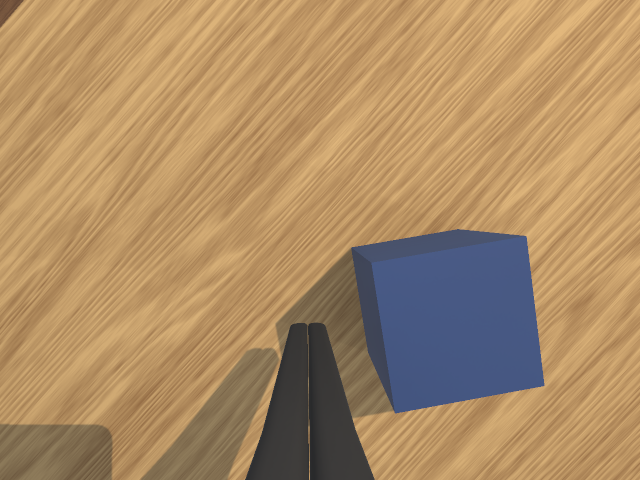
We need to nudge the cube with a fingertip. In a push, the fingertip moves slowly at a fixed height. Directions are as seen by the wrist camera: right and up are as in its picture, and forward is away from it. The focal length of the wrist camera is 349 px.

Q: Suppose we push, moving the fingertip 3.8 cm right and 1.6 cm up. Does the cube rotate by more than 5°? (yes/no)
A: yes

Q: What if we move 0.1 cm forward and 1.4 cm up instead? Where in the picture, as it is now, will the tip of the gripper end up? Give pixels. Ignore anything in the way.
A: (308, 287)

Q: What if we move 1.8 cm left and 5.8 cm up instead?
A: (254, 160)

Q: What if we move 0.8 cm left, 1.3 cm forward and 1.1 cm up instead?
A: (286, 292)

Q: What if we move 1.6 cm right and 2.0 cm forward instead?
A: (350, 317)

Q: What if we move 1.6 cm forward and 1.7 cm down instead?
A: (309, 362)
